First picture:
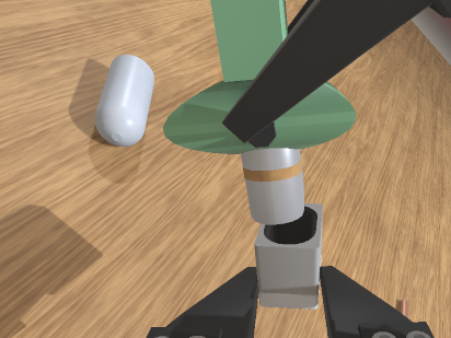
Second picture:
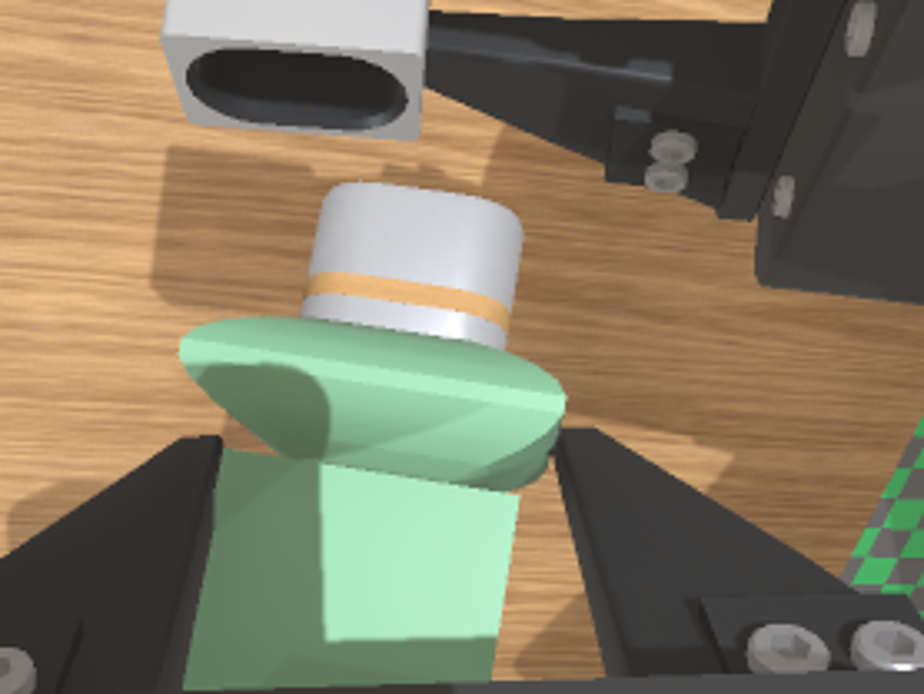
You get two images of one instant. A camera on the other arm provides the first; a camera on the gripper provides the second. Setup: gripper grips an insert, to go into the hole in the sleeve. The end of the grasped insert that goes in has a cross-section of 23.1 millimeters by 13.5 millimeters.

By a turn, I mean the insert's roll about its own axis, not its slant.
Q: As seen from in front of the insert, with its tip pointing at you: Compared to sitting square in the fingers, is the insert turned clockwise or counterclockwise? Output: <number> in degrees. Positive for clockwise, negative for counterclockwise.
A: 5

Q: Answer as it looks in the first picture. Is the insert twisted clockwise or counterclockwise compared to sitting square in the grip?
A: counterclockwise
